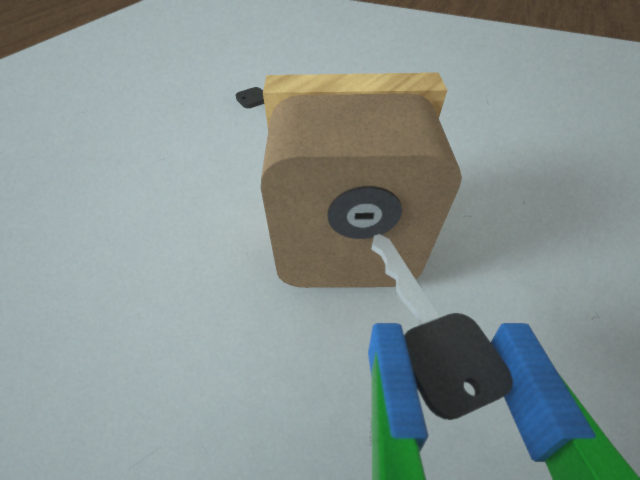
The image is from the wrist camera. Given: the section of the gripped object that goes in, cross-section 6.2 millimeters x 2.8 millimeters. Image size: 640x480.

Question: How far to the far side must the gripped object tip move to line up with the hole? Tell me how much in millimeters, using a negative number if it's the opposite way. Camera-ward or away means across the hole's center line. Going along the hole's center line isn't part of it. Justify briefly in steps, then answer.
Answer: Tip at (376, 237), hole at (364, 216)
Gap along the axis ≈ 9.7 mm
Pushed straight in, it lands at (372, 216)
Its miss has a component of 1.4 px to the far side
Scale that way ≈ 1.91 px/mm
Offset = 1.4 / 1.91 = 0.7 mm
Answer: -0.7
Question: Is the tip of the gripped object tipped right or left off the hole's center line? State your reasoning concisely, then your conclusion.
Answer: Tip at (376, 237)
50 mm back along its center line: (467, 385)
If it were straight, that would be at (399, 398)
The difference has a component of 71.6 px right
At about 4.24 px/mm, that's 71.6 / 4.24 = 16.9 mm
Its back end leans asin(16.9 / 50) = 20° that way, so its tip points left
Answer: Left
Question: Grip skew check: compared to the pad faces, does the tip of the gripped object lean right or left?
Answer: Left
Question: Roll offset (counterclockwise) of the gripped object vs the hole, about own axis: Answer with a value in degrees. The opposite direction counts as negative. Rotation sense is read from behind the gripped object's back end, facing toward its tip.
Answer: -1
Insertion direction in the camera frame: [0.00, -0.79, 0.62]
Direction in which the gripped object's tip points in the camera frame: [-0.35, -0.75, 0.57]
